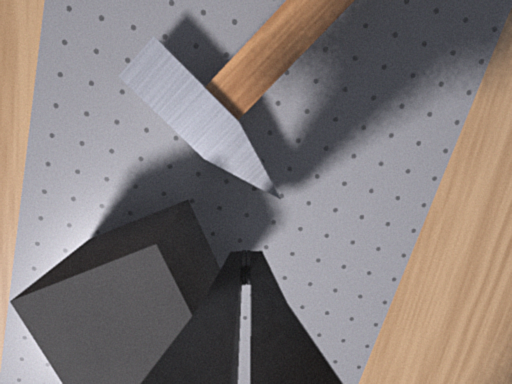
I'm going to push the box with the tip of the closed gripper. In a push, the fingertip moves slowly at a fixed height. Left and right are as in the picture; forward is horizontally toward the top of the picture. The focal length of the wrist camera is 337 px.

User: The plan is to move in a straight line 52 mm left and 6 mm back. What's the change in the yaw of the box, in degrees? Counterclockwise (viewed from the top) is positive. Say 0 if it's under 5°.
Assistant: 26

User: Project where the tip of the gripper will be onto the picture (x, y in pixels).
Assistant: [132, 271]

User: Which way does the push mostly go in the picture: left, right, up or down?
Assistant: left

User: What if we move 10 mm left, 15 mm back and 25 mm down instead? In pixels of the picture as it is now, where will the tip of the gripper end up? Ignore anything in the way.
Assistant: [227, 265]

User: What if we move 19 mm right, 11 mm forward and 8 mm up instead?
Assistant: [291, 243]

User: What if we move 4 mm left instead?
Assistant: [237, 259]

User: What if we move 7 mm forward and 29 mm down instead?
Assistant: [247, 223]

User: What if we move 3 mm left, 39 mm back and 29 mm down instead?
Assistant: [241, 301]
